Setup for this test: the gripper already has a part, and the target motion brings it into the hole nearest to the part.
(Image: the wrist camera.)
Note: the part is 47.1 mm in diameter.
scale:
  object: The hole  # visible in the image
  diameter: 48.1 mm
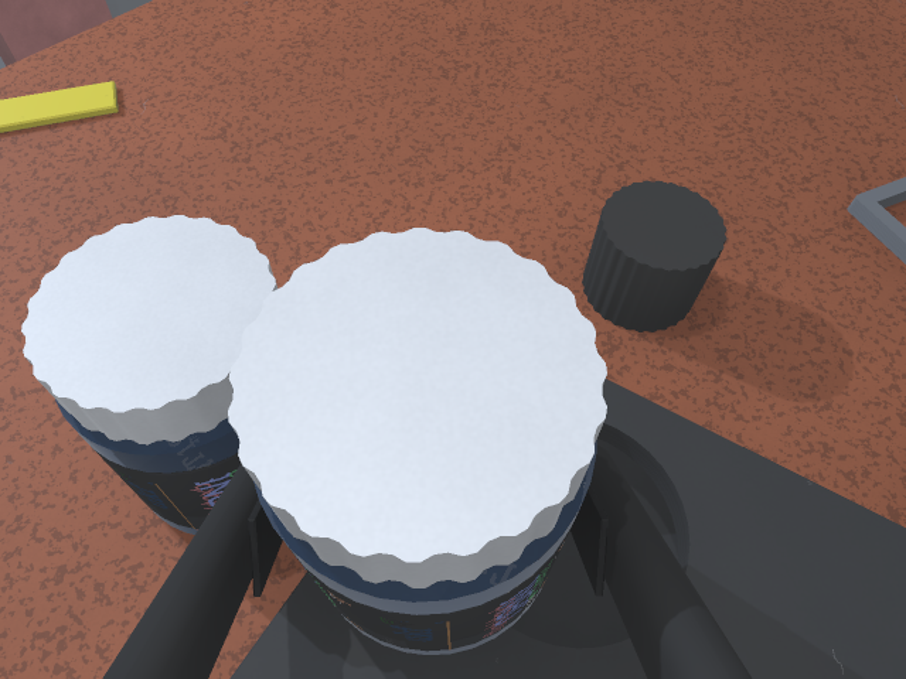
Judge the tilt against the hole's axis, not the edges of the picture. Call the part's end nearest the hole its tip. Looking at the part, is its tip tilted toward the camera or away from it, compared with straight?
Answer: away
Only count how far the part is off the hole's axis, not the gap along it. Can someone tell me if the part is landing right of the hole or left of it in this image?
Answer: It's landing left of it.
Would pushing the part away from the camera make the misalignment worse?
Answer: No
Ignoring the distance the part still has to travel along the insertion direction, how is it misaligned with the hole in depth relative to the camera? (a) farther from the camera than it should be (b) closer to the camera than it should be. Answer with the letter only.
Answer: b
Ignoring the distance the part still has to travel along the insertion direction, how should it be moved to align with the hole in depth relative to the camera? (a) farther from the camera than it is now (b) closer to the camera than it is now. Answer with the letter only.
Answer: a
